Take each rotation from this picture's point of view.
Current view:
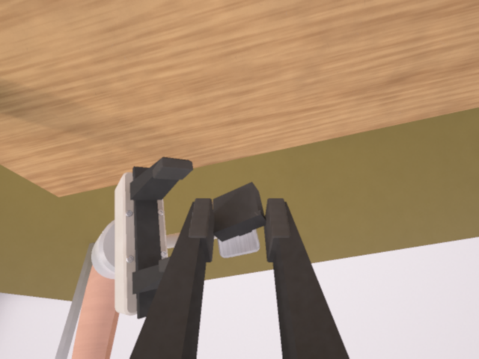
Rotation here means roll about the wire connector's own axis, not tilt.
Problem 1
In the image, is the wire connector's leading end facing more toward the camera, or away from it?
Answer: away

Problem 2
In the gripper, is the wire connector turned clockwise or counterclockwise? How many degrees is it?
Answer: 28° counterclockwise
